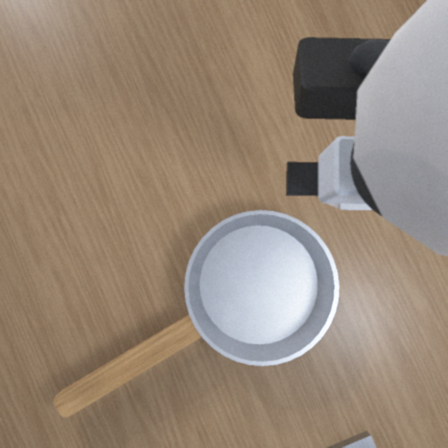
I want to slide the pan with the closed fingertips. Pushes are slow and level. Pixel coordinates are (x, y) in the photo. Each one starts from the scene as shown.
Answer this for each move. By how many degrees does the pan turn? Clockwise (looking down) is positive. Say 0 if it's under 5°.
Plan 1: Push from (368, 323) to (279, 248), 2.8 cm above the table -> -38
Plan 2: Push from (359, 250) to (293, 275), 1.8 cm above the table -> 0
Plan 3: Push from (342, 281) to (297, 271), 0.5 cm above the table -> -8
